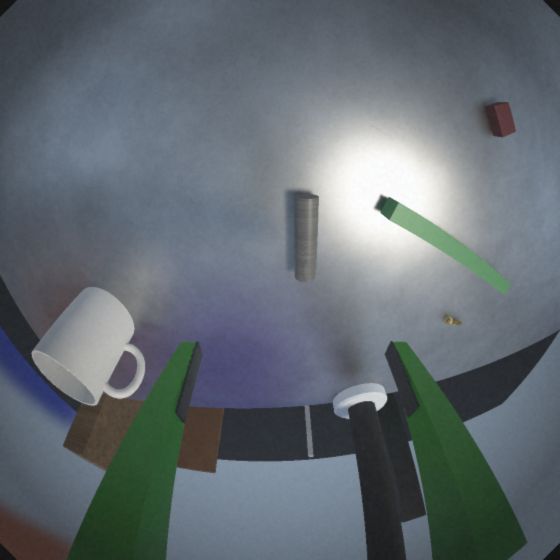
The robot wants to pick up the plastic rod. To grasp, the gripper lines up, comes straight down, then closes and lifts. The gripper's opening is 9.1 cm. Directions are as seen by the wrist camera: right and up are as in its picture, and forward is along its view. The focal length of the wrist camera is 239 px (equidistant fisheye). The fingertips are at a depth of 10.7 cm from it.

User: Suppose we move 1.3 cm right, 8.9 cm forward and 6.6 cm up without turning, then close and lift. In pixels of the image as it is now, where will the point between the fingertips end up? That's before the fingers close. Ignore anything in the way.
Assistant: (305, 239)

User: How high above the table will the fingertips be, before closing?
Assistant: 0.7 cm

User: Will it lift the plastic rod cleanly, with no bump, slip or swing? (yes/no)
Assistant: yes

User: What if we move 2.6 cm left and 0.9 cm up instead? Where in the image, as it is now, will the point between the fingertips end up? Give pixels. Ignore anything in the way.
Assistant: (241, 331)

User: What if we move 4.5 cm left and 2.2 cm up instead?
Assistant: (201, 303)

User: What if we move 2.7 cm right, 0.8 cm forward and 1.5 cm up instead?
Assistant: (349, 315)

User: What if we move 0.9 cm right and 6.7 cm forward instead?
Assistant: (303, 324)
